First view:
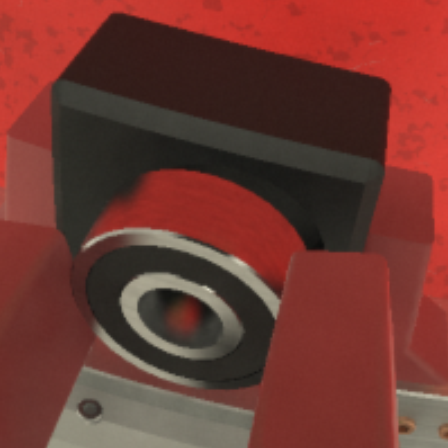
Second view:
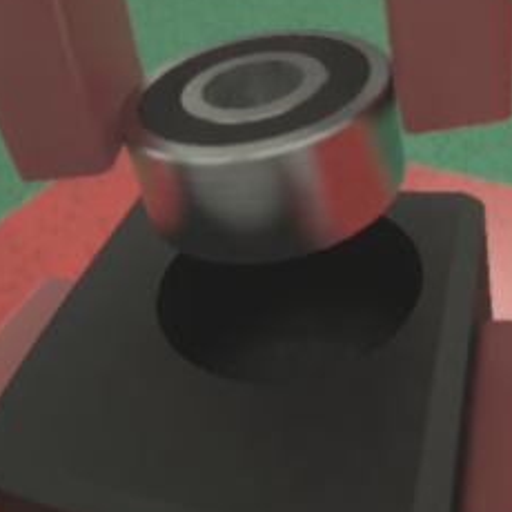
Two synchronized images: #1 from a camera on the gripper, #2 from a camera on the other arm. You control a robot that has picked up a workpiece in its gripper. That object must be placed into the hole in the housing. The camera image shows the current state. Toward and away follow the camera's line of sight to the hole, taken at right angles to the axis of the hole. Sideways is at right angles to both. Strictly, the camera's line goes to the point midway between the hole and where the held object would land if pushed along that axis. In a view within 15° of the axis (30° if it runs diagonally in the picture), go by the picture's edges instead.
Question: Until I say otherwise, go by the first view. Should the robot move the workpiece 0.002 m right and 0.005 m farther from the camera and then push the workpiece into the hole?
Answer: Yes. It's already straight, so go ahead.
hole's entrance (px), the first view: [223, 245]
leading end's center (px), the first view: [203, 257]
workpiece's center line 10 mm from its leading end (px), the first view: [180, 318]
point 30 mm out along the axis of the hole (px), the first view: [168, 435]
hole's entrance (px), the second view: [286, 279]
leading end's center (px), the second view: [275, 177]
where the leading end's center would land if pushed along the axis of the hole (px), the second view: [290, 243]
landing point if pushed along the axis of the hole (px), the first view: [218, 213]
